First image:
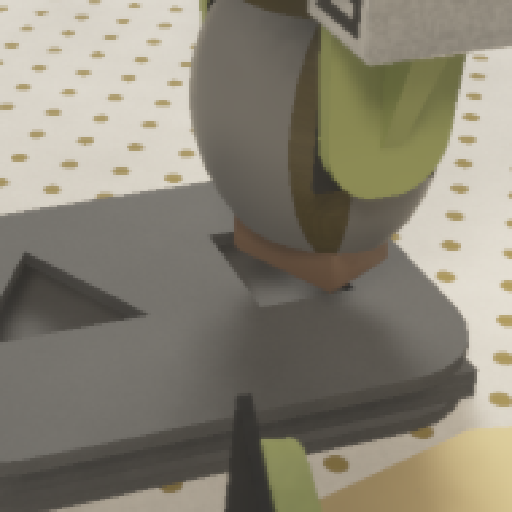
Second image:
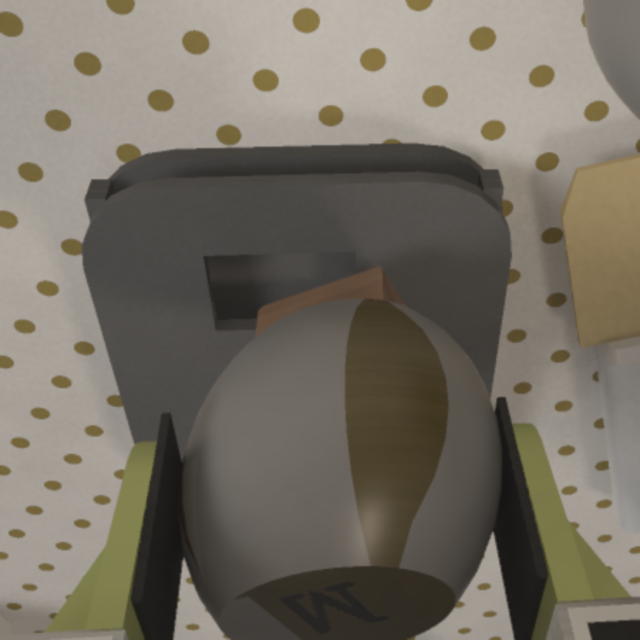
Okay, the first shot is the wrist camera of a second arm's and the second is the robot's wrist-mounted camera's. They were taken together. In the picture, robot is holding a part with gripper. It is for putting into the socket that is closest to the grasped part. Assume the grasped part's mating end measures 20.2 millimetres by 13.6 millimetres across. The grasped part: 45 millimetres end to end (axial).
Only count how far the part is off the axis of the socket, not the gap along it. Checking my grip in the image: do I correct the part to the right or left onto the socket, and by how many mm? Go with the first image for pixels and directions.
Left, 4.9 mm
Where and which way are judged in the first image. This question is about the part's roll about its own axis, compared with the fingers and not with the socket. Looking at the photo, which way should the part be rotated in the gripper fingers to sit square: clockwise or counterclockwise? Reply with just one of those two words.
clockwise
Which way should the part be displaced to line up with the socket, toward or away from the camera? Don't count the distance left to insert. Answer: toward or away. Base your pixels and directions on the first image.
away
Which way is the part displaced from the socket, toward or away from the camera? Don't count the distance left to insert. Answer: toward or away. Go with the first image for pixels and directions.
toward
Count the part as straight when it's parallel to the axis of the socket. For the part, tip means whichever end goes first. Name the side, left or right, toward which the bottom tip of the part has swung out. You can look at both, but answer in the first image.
right
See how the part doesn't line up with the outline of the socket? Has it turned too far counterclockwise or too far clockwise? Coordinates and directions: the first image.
counterclockwise
